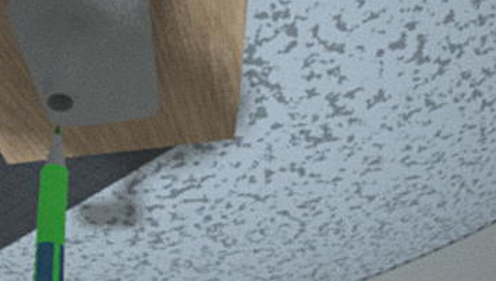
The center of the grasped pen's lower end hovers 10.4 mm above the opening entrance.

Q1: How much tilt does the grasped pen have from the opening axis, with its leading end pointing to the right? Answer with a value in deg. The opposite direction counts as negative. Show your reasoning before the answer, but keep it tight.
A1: Leading end at (58, 125)
50 mm back along its center line: (48, 273)
If it were straight, that would be at (49, 273)
The difference has a component of 1.0 px to the left
At about 3.77 px/mm, that's 1.0 / 3.77 = 0.3 mm
Its tail end leans asin(0.3 / 50) = 0° that way
=> 0

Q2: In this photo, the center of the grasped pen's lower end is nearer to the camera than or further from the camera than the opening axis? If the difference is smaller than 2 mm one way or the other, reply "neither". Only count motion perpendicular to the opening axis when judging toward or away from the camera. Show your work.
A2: Leading end at (58, 125), opening at (60, 102)
Gap along the axis ≈ 10.4 mm
Pushed straight in, it lands at (60, 101)
Its miss has a component of 1.1 px nearer to the camera
Scale that way ≈ 1.96 px/mm
Offset = 1.1 / 1.96 = 0.6 mm
=> neither
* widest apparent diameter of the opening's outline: 27 px
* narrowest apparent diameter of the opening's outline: 18 px
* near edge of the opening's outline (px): (60, 93)
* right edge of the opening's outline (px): (73, 103)
